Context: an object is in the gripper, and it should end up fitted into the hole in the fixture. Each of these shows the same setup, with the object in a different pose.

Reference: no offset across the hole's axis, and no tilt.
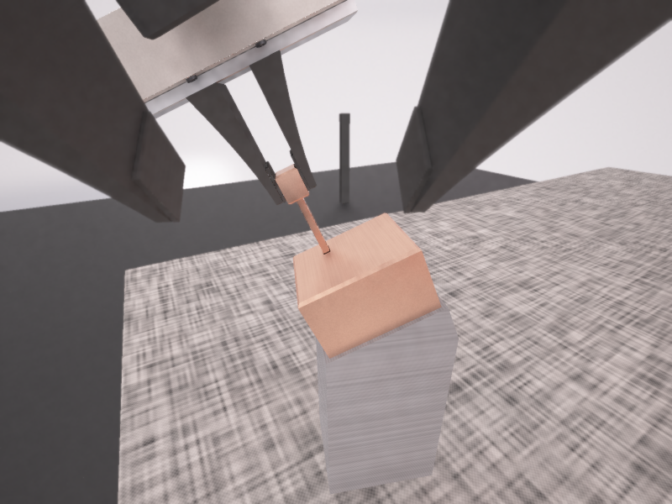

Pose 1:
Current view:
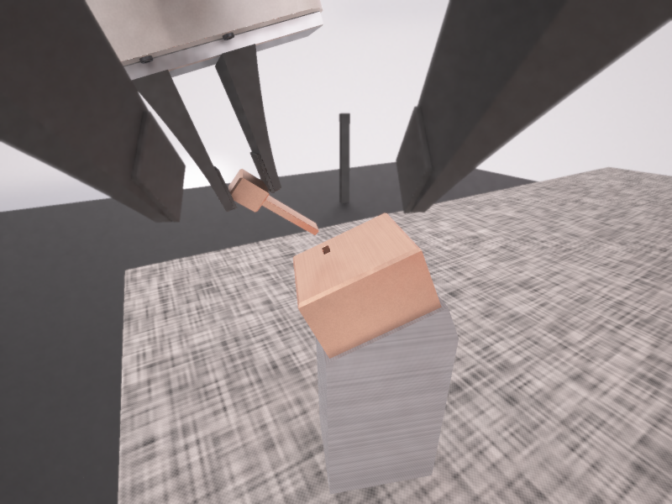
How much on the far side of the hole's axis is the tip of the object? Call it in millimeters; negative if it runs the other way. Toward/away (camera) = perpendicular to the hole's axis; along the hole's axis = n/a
0
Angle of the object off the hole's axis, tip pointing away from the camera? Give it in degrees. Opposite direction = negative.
+9
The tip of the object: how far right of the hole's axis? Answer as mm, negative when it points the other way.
0
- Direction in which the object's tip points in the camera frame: [0.74, 0.41, 0.53]
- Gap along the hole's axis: 15 mm
